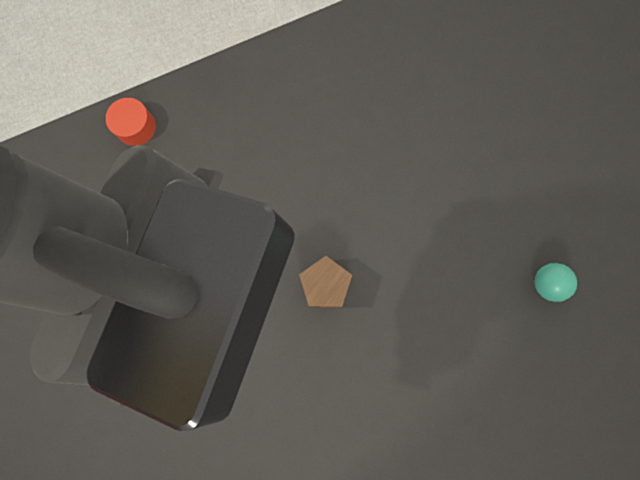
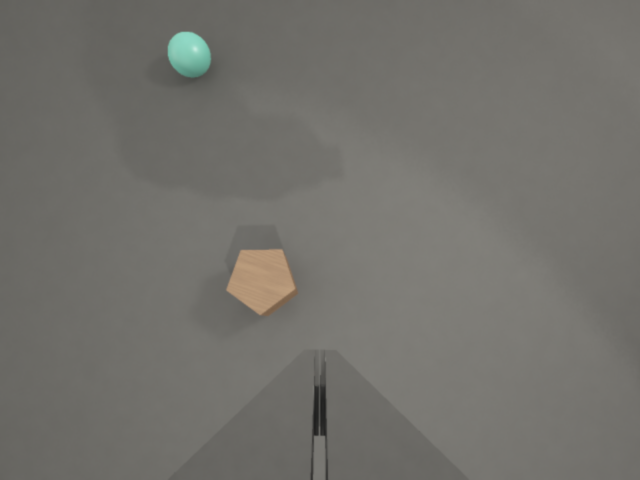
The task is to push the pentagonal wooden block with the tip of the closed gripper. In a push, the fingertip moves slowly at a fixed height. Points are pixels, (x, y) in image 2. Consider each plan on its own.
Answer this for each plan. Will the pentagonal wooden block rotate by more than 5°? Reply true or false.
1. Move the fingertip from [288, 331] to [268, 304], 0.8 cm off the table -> true
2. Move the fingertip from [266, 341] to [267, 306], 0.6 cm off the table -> false
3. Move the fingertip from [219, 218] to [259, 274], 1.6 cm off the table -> false
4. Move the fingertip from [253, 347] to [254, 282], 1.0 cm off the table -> true
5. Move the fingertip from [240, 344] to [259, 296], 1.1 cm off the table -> false
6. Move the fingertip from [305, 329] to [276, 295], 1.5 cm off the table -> false
